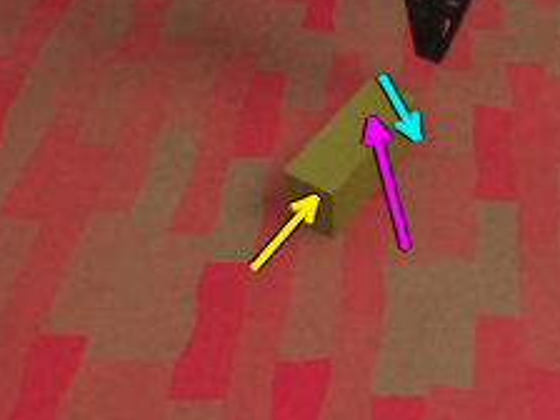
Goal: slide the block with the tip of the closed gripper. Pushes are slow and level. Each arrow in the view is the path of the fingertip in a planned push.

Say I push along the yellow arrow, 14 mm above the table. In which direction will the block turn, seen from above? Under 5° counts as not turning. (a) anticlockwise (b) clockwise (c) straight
c
